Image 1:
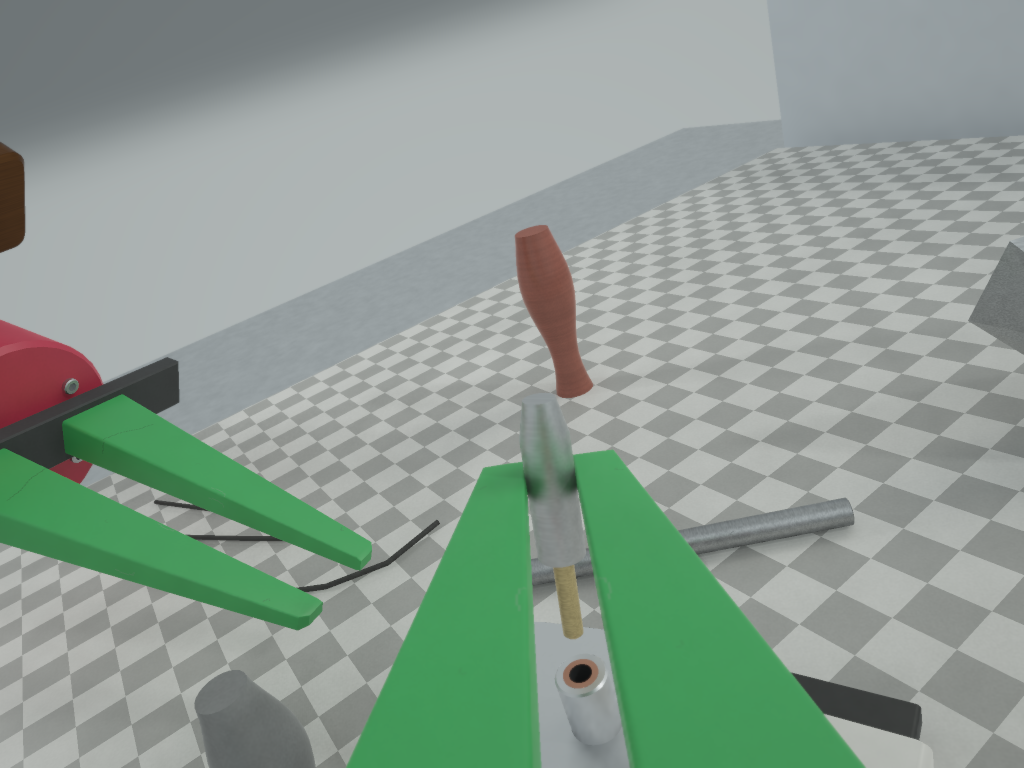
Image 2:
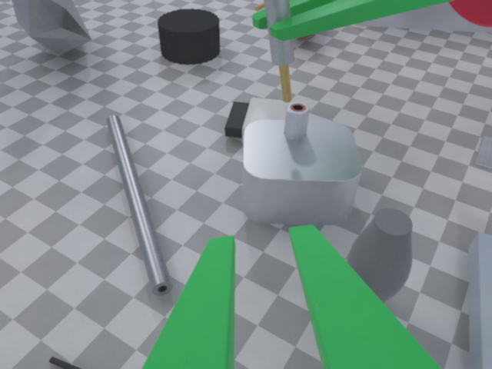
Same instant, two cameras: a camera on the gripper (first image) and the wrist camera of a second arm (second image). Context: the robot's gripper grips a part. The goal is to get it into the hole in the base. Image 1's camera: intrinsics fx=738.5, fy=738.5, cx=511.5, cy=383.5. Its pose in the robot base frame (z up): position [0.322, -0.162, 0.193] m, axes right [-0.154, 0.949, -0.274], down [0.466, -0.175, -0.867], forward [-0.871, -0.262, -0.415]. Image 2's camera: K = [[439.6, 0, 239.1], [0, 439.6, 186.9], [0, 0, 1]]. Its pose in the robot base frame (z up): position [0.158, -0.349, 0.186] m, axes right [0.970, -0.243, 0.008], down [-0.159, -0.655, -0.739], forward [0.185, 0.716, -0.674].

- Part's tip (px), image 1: (573, 634)
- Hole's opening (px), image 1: (580, 673)
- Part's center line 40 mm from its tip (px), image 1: (545, 445)
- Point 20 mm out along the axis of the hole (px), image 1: (554, 594)
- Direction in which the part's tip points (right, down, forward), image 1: [0.15, 0.94, 0.30]
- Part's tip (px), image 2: (287, 101)
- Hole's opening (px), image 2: (298, 107)
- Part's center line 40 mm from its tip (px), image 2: (277, 4)
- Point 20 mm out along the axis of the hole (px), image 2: (302, 65)
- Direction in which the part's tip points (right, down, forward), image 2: [0.16, 0.77, 0.62]
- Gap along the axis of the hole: 4.4 mm
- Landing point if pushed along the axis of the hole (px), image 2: (286, 110)
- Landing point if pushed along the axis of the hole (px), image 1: (579, 651)
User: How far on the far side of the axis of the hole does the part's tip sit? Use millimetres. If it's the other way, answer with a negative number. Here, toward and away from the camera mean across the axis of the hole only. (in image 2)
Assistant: -2.7
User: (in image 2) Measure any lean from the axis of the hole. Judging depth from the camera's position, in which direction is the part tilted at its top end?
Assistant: Away from the camera's position
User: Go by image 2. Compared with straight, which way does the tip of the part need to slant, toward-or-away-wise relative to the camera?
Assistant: Away from the camera
